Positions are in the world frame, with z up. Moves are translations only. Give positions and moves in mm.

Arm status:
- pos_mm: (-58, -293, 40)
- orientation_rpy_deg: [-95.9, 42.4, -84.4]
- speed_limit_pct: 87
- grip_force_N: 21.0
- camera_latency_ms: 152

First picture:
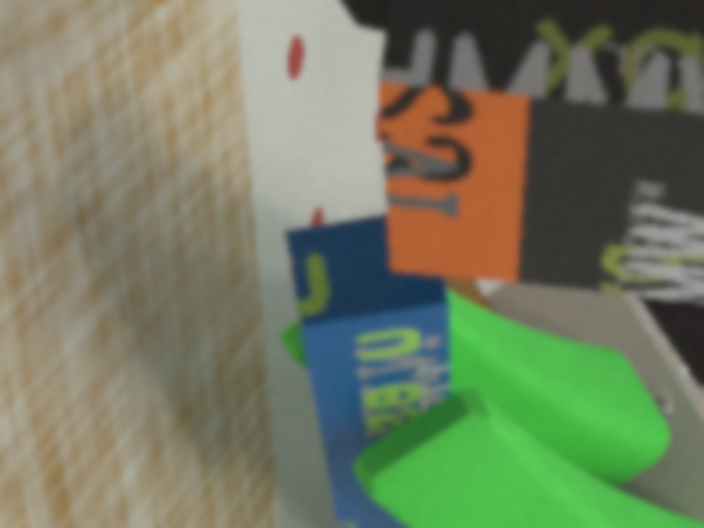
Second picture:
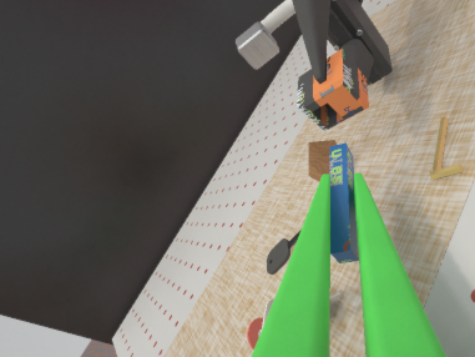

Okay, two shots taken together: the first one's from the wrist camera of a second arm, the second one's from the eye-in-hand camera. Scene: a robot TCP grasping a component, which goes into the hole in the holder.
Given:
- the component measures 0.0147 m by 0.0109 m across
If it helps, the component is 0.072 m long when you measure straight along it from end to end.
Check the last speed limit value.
87%
